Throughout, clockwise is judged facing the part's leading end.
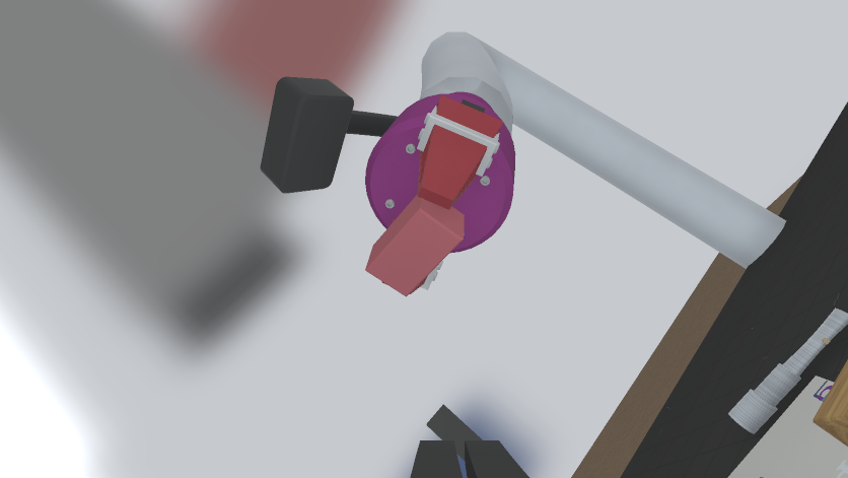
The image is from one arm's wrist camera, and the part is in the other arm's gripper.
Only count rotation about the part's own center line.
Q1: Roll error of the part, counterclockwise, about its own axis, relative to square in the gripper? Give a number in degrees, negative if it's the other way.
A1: -17
